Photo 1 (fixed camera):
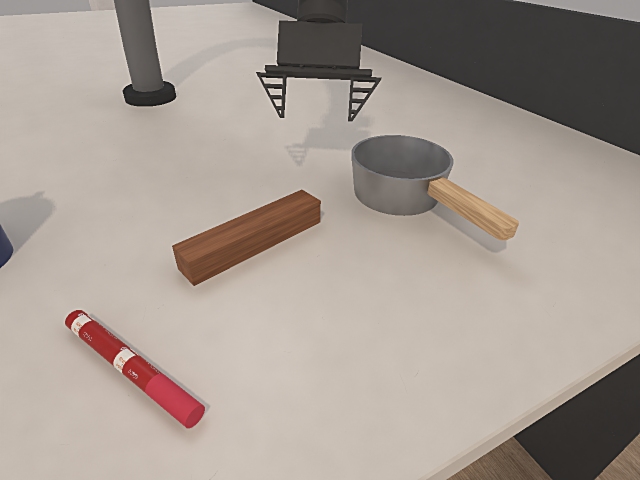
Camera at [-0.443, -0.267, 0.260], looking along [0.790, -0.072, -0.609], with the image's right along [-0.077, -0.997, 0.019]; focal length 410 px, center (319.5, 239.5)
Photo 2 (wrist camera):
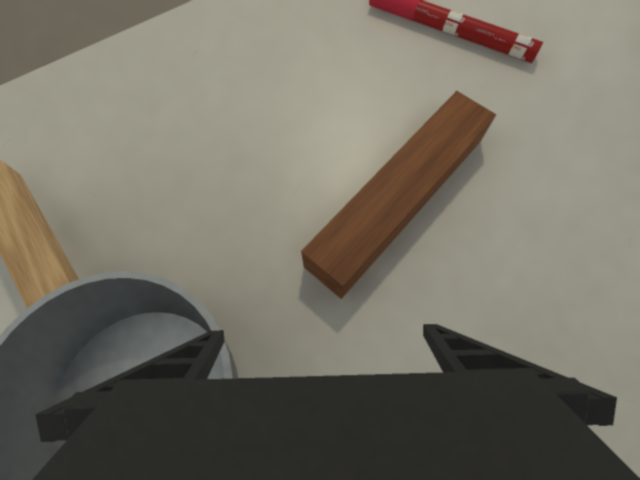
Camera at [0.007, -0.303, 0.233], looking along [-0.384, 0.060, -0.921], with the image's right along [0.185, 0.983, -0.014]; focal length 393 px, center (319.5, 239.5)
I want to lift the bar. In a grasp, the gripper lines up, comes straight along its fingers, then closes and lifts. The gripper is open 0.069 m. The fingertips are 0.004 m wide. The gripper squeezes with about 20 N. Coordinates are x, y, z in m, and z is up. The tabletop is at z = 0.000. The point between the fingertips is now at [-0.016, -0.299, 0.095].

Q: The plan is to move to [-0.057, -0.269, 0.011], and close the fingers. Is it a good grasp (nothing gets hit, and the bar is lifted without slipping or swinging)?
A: No

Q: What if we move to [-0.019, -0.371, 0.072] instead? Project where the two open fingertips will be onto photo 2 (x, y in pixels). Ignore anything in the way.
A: [55, 371] and [231, 366]
